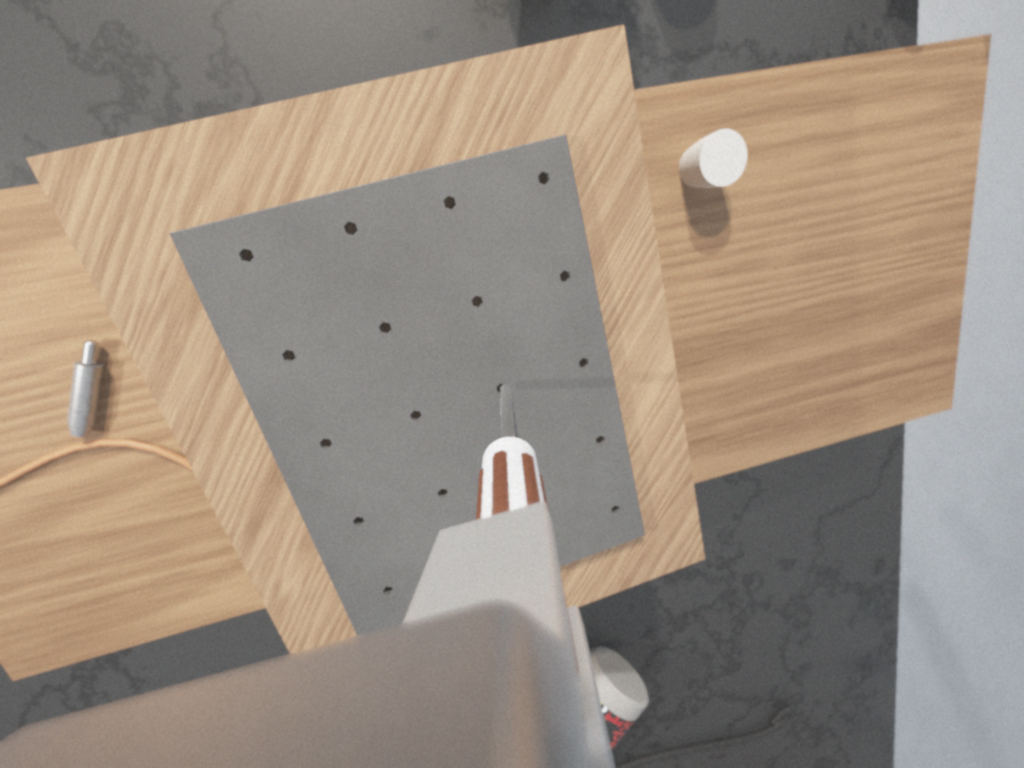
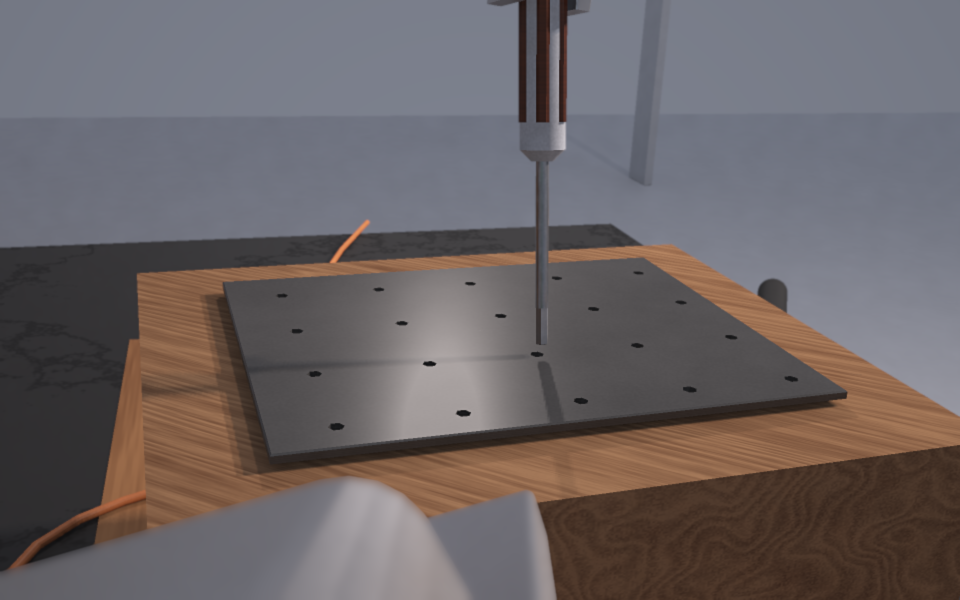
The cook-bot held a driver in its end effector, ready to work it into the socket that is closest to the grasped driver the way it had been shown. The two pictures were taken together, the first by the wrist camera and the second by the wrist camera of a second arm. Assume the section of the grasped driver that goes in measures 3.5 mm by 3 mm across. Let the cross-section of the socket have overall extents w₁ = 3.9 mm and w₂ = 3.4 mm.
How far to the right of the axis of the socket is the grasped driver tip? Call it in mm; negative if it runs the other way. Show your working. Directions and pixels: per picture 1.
Tip at (505, 388), socket at (501, 388)
Gap along the axis ≈ 3.3 mm
Pushed straight in, it lands at (503, 385)
Its miss has a component of 1.7 px to the right
Scale that way ≈ 2.93 px/mm
Offset = 1.7 / 2.93 = 0.6 mm
Answer: 0.6
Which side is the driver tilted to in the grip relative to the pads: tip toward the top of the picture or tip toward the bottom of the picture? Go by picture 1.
Up
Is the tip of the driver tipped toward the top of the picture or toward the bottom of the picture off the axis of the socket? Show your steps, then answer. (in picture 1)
Tip at (505, 388)
50 mm back along its center line: (509, 457)
If it were straight, that would be at (545, 447)
The difference has a component of 8.6 px toward the bottom of the picture
At about 4.07 px/mm, that's 8.6 / 4.07 = 2.1 mm
Its tail end leans asin(2.1 / 50) = 2° that way, so its tip points toward the top of the picture
Answer: Up
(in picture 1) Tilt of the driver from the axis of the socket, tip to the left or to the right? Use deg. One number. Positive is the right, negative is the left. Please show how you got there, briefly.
Tip at (505, 388)
50 mm back along its center line: (509, 457)
If it were straight, that would be at (545, 447)
The difference has a component of 35.8 px to the left
At about 4.3 px/mm, that's 35.8 / 4.3 = 8.3 mm
Its tail end leans asin(8.3 / 50) = 10° that way, so its tip points to the right
Answer: 10
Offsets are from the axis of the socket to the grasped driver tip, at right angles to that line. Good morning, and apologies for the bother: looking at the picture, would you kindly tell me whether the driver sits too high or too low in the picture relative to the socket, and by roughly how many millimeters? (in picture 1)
Too high, by 1.0 mm
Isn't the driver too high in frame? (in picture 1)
Yes
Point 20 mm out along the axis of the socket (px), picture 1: (513, 407)
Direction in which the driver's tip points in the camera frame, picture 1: [-0.03, -0.31, 0.95]
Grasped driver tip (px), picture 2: (541, 343)
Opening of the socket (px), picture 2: (536, 354)
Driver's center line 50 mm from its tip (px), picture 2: (542, 156)
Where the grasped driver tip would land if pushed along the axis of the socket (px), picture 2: (540, 355)
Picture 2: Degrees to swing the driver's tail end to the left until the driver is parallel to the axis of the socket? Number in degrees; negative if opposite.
-4
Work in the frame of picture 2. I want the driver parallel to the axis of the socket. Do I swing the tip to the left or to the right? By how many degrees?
Left, 4 degrees
